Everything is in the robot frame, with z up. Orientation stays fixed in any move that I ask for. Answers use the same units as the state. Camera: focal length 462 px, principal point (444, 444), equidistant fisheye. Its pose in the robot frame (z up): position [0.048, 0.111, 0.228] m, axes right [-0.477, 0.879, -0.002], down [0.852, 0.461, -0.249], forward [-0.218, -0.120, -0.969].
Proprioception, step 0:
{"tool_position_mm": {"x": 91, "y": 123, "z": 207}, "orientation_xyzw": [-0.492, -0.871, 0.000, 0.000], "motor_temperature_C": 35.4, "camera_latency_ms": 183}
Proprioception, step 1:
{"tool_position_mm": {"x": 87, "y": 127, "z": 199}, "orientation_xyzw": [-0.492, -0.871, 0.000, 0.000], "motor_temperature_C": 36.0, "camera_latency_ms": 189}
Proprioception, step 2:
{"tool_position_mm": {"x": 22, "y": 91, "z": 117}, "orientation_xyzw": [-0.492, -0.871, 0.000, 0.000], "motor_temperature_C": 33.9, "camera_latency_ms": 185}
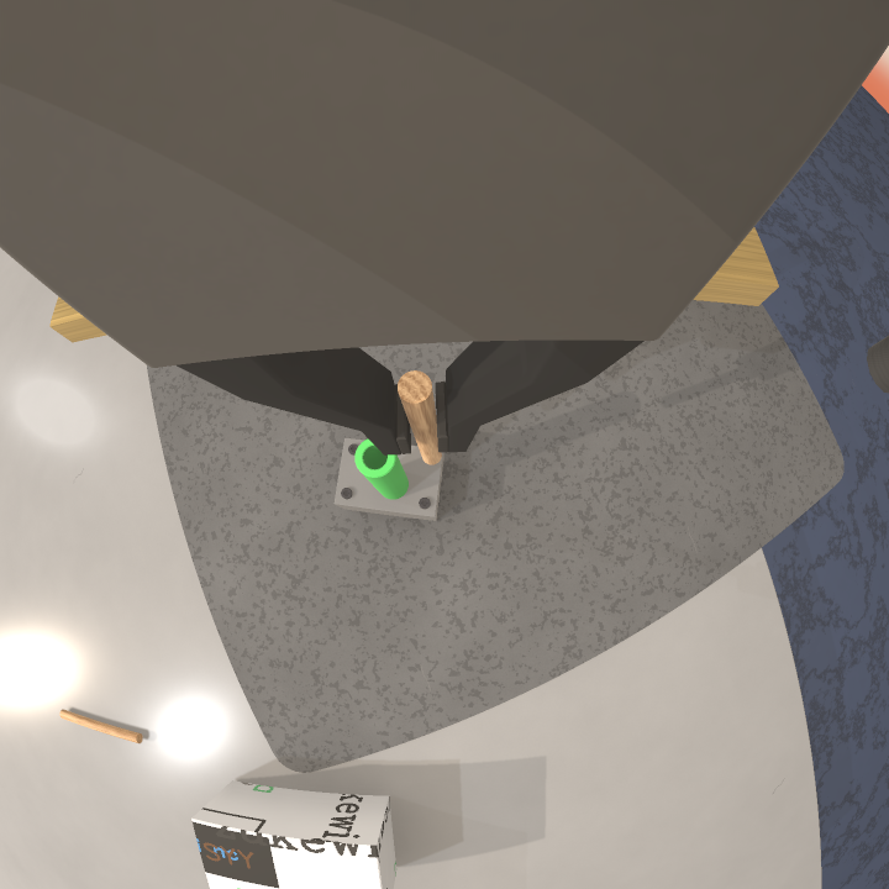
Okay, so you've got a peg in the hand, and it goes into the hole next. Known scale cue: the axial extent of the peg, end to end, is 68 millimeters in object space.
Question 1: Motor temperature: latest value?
33.9 C
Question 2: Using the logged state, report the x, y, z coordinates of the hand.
{"x": 22, "y": 91, "z": 117}
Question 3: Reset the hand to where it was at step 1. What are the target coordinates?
{"x": 87, "y": 127, "z": 199}
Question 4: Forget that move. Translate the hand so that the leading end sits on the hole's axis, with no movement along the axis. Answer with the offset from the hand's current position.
{"x": 9, "y": -17, "z": 0}
